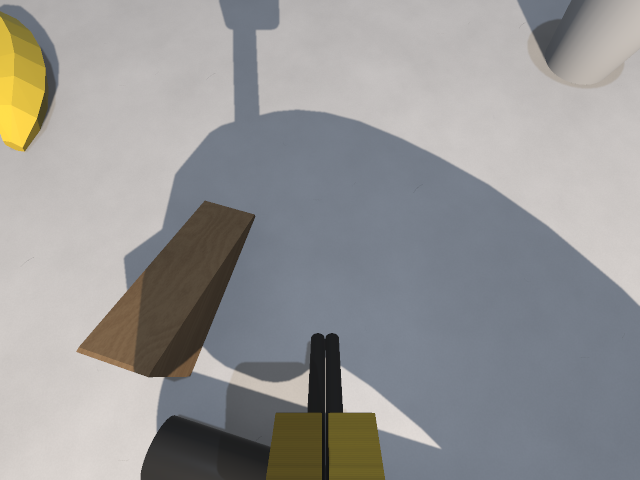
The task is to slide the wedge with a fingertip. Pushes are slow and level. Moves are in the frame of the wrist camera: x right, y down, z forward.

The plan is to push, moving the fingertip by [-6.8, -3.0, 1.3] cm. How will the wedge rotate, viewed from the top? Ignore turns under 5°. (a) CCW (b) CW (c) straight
a
